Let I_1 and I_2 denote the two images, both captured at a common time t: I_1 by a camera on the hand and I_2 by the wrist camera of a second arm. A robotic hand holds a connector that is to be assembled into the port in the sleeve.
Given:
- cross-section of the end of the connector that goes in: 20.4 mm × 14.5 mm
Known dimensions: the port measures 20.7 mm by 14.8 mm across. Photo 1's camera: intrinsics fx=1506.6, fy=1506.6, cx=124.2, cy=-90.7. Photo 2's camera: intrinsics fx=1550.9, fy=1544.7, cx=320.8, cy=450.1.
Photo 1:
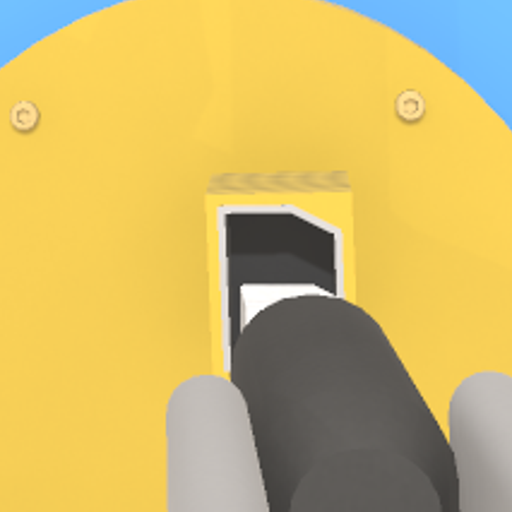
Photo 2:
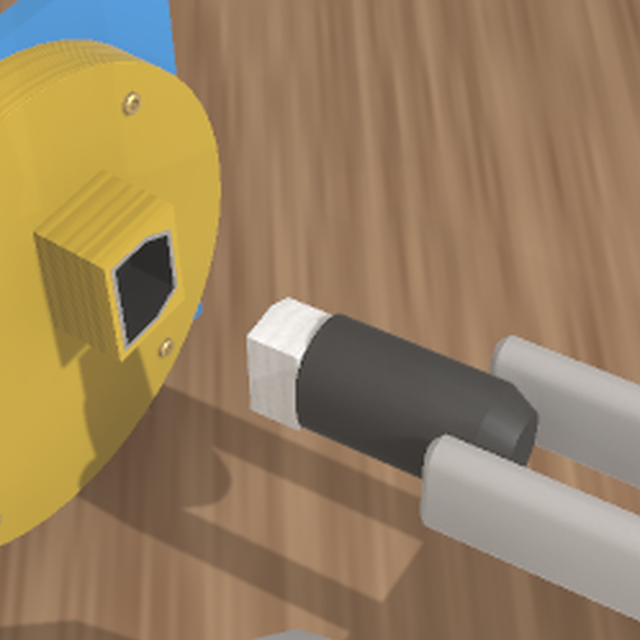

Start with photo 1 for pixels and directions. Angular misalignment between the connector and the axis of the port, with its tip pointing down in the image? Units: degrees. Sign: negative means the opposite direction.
0.6
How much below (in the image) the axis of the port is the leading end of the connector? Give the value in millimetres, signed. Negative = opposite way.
3.1
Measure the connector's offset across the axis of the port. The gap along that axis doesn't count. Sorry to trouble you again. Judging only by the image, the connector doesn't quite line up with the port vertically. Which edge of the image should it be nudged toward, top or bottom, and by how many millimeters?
Top, 3.1 mm
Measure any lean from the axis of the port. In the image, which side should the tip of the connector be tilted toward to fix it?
Right
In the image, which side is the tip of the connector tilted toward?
Left
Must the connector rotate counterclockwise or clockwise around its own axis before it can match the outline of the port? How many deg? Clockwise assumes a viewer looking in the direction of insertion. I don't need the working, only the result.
1.4° counterclockwise
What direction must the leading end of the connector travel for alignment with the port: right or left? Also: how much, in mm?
2.5 mm left
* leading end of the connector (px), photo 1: [302, 369]
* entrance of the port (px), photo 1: [282, 287]
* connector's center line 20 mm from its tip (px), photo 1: [322, 425]
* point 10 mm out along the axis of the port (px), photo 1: [281, 306]
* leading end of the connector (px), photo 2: [268, 348]
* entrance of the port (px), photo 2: [146, 284]
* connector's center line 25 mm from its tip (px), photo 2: [387, 398]
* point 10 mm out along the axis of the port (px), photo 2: [188, 307]
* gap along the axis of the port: 26.5 mm
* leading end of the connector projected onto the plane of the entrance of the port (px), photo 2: [155, 289]
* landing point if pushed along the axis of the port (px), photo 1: [300, 311]
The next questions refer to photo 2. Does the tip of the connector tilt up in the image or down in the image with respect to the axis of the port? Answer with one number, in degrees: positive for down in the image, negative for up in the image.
4.7
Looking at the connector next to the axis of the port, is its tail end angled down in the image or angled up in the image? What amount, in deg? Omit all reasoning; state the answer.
4.7° up
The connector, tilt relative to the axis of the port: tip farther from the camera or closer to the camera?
closer
